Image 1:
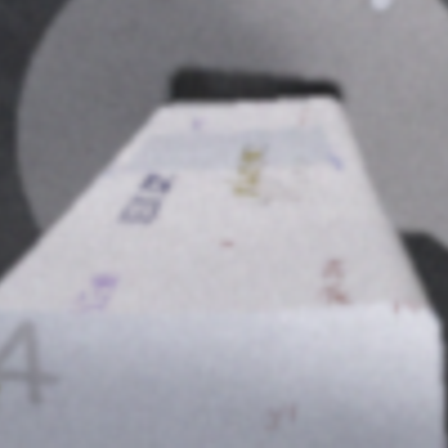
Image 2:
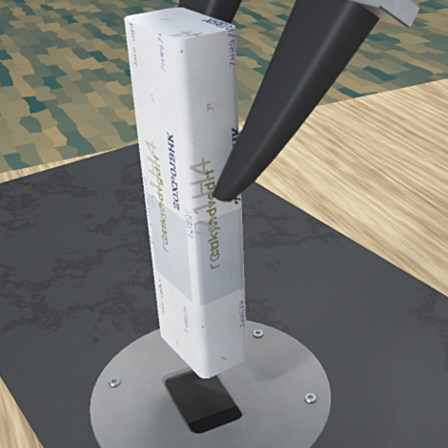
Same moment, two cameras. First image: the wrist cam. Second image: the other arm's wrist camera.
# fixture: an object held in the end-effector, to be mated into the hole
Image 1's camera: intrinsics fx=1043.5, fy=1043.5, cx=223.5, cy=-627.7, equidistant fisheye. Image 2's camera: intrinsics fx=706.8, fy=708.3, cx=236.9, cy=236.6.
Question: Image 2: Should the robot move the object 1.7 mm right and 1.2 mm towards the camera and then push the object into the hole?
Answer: Not yet. That move goes the wrong way. Turn the object 8.9° clockwise, as seen from its back end. Move the object 1.7 mm left and 1.2 mm towards the camera. Then guide it straight in.

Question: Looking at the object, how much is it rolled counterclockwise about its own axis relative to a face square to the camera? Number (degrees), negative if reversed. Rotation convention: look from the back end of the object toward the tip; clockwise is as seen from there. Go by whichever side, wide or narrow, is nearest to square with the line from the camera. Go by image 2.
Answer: +29.4
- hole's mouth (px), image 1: (252, 125)
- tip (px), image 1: (250, 156)
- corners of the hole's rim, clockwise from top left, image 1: (172, 67), (343, 82), (333, 179), (160, 164)
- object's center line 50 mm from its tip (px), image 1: (239, 222)
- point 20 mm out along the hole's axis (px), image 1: (249, 141)
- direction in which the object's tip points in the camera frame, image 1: [0.05, 0.53, 0.84]
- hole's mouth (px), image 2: (202, 395)
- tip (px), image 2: (202, 345)
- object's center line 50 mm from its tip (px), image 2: (193, 227)
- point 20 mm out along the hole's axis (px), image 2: (199, 355)
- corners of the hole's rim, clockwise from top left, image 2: (161, 378), (209, 361), (245, 414), (194, 434)
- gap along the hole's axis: 23.7 mm
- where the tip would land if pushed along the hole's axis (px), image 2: (206, 393)
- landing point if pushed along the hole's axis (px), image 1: (253, 135)

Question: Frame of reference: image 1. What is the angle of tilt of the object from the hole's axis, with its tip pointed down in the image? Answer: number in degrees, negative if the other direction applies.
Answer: 0.0

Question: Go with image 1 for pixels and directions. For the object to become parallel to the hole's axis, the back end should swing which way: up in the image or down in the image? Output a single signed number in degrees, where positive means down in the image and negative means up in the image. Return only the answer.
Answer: 0.0
